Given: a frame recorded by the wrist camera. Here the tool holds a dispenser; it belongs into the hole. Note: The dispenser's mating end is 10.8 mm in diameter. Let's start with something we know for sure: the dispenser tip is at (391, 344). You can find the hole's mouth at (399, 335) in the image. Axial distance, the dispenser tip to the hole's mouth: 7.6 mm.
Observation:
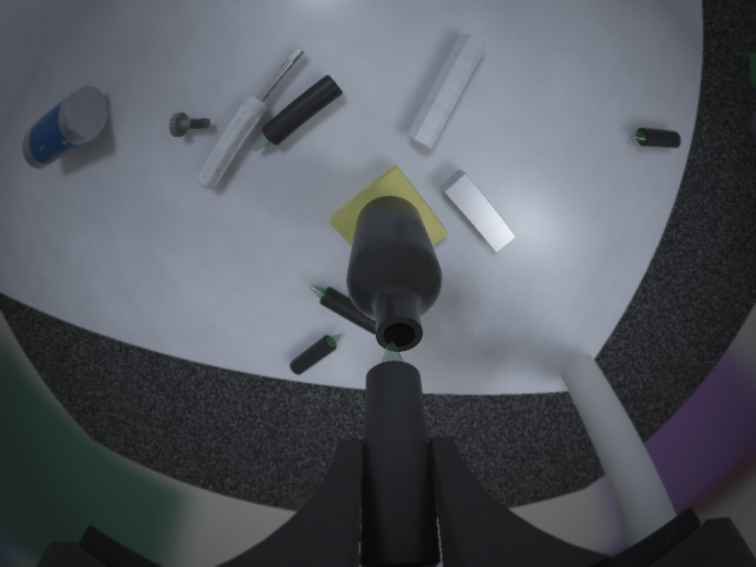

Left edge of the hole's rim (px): (383, 336)
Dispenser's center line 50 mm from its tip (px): (397, 481)
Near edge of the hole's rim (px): (398, 322)
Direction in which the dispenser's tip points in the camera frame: [0.00, -0.53, 0.85]
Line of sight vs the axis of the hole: 42.3°
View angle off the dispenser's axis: 43.9°
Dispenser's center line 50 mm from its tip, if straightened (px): (397, 481)
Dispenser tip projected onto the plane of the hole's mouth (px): (390, 330)
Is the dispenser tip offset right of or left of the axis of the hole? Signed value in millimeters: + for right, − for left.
-3.1
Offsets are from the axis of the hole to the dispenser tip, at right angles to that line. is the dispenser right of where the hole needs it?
no
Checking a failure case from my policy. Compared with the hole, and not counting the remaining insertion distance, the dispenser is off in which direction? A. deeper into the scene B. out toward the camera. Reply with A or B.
B
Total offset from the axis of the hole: 4.3 mm
